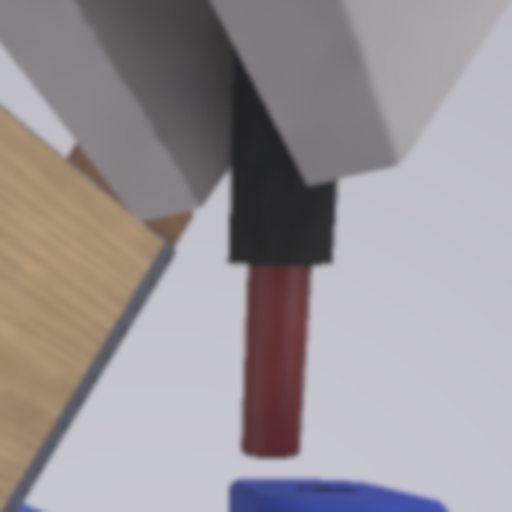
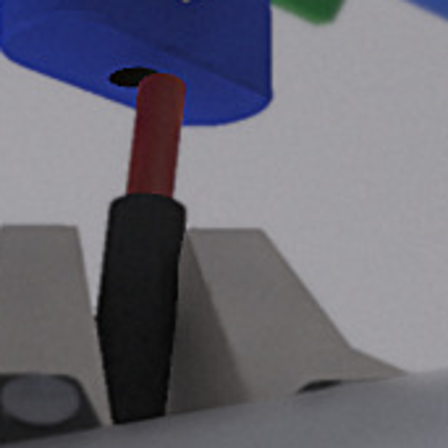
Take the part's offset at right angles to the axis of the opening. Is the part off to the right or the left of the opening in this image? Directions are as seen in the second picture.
The right
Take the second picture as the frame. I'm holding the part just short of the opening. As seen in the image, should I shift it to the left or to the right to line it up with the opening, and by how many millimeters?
To the left, 3 mm
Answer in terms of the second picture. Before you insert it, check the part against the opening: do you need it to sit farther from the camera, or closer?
Farther
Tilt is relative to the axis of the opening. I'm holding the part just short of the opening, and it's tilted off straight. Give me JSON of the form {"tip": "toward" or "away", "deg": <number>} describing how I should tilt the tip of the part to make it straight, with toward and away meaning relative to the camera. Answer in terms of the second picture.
{"tip": "toward", "deg": 9.4}
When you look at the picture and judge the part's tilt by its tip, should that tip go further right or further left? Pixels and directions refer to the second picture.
The tip should go further left.
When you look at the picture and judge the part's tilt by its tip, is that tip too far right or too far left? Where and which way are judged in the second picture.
The tip is too far right.
